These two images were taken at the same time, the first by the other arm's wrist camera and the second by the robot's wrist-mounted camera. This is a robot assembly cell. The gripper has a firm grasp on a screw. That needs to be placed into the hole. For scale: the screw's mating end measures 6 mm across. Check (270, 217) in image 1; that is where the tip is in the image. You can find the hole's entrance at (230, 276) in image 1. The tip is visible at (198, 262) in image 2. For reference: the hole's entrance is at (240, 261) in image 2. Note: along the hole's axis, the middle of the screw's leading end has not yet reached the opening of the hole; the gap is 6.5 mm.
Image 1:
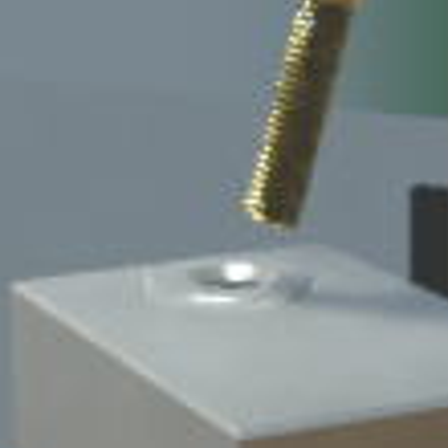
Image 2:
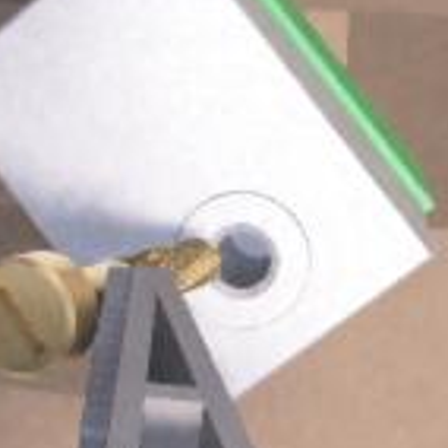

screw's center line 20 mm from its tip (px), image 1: (320, 30)
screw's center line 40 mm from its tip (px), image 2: (44, 310)
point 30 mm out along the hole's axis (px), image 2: (217, 305)
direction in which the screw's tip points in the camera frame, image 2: [0.44, -0.12, 0.89]
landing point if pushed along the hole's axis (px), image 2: (204, 254)
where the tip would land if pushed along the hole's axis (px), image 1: (271, 280)
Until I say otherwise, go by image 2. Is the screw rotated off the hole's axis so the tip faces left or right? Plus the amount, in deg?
right, 15°
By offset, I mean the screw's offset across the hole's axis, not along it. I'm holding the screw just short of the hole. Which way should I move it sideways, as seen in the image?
Right.
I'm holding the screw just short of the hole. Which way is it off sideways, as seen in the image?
Left.
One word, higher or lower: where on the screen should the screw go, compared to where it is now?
lower
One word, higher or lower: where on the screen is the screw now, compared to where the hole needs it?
higher
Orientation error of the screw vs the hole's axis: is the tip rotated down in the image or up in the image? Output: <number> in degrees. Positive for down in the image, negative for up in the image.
+1
